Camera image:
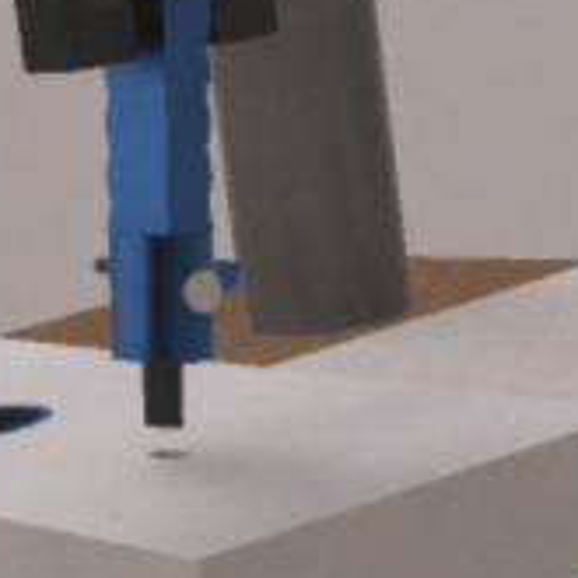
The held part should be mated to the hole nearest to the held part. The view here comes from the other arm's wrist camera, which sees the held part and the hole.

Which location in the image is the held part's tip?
[164, 426]

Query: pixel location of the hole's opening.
[168, 454]

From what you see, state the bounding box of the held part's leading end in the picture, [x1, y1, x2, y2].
[143, 423, 184, 429]

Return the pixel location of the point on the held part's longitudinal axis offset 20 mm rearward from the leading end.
[160, 240]

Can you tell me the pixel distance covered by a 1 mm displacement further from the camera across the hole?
2.1

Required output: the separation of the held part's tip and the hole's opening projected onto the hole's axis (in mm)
3.1 mm

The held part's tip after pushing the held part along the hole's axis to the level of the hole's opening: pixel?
[167, 454]

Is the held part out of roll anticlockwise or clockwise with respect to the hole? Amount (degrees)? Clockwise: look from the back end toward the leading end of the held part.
Can't tell exactly from this view: probably between 14° clockwise and 21° anticlockwise. A closer look or another angle would help.

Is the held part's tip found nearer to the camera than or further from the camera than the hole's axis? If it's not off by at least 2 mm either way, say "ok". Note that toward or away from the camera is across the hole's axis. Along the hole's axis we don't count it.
ok

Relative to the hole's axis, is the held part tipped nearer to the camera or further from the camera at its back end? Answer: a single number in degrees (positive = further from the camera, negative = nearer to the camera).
3

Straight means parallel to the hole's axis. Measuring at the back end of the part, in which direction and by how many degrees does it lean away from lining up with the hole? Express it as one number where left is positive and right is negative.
-7°
